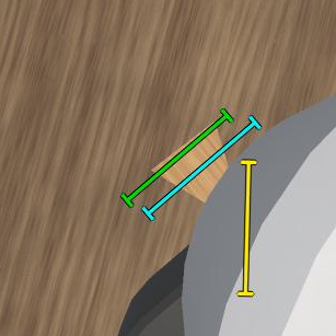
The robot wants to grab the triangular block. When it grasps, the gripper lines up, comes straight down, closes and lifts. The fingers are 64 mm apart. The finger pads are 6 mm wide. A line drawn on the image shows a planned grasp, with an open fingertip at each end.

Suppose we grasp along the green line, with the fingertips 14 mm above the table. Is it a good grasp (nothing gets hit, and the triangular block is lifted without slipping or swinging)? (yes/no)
yes
